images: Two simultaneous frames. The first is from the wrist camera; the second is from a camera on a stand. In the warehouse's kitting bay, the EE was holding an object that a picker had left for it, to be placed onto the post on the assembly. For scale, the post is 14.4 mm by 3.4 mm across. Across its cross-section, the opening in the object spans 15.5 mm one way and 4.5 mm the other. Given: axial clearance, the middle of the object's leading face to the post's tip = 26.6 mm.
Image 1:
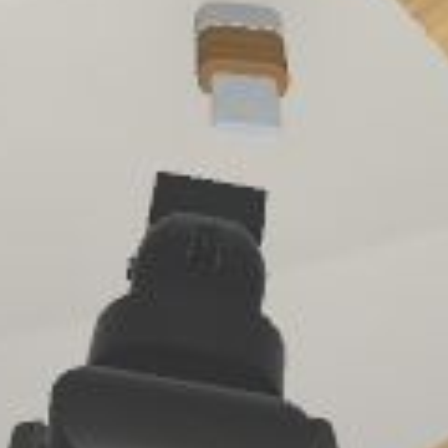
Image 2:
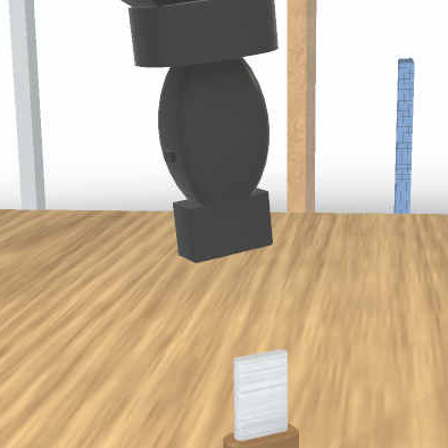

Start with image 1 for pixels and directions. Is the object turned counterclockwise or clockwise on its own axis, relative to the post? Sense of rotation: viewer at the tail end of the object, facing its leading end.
Clockwise
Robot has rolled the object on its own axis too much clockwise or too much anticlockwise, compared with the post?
clockwise
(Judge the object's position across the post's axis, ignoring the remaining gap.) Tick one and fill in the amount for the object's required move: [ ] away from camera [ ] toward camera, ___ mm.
Away from camera, 2.6 mm
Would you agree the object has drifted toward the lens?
Yes
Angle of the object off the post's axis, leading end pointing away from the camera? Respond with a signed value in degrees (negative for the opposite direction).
+0.9
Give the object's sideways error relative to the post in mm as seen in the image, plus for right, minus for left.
-8.2 mm
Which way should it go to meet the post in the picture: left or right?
Right
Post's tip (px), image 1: (247, 131)
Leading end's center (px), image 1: (208, 200)
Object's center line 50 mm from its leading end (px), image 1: (183, 386)
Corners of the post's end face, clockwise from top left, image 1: (213, 121), (283, 127), (280, 142), (211, 136)
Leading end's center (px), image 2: (225, 250)
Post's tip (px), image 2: (260, 355)
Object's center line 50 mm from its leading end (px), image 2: (203, 27)
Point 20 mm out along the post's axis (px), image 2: (260, 274)
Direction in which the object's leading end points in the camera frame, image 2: [0.12, 0.95, 0.28]
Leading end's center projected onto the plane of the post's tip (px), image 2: (227, 360)
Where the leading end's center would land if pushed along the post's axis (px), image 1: (205, 123)
